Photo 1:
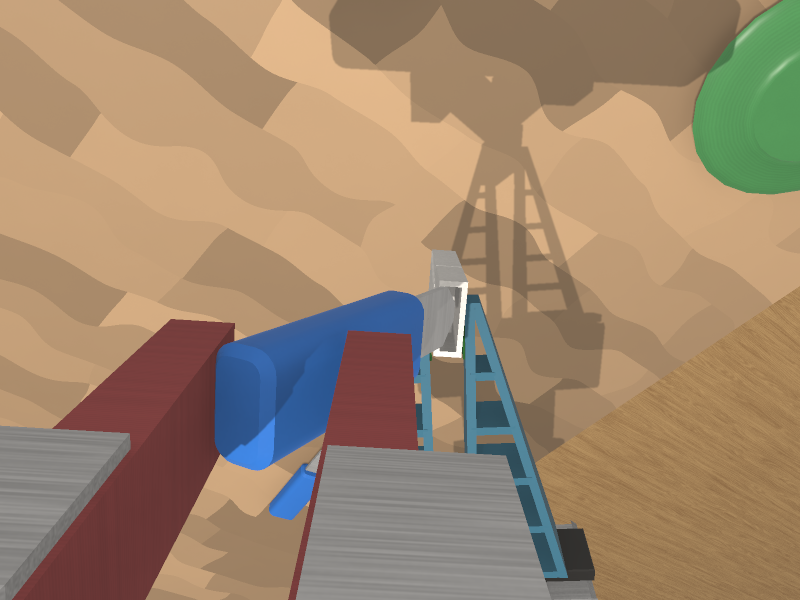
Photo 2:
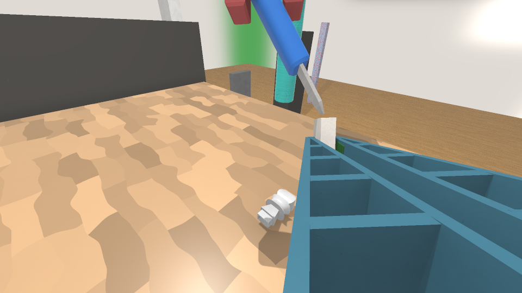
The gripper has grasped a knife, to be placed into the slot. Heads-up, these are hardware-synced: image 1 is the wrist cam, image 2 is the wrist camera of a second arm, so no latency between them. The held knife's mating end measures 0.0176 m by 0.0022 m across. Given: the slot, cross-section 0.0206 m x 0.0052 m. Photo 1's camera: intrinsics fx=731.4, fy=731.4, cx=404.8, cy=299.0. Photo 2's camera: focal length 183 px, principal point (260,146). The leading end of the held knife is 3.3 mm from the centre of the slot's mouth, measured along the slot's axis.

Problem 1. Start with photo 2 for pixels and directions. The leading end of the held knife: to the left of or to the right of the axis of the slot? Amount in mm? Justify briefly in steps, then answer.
Tip at (322,114), slot at (323,118)
Gap along the axis ≈ 3.3 mm
Pushed straight in, it lands at (322,118)
Its miss has a component of 1.1 px to the left
Scale that way ≈ 1.58 px/mm
Offset = 1.1 / 1.58 = 0.7 mm
So: Left, 0.7 mm
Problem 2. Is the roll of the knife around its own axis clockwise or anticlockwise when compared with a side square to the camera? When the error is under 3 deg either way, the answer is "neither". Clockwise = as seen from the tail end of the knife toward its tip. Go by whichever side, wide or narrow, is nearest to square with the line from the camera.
Anticlockwise
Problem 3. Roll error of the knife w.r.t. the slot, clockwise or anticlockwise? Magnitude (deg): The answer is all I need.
0 deg
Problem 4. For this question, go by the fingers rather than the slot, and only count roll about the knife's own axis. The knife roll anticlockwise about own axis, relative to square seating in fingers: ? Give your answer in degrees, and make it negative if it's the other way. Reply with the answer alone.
0
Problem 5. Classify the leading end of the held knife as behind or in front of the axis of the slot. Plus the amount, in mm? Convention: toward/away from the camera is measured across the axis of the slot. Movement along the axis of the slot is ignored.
Behind, 3.5 mm
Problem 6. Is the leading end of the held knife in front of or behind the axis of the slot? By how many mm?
Behind, 3.5 mm
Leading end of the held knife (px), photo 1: (452,311)
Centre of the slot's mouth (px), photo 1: (450,319)
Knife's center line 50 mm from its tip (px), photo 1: (371,348)
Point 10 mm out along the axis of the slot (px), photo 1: (453,329)
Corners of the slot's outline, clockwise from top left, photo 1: (444,286), (462,287), (456,352), (439,351)
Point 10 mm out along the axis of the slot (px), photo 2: (324,103)
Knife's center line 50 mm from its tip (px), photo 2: (289,48)
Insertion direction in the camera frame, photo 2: [0.00, 1.00, 0.10]
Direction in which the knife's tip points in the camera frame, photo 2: [0.46, 0.89, 0.01]
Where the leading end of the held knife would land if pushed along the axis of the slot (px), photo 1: (451,308)
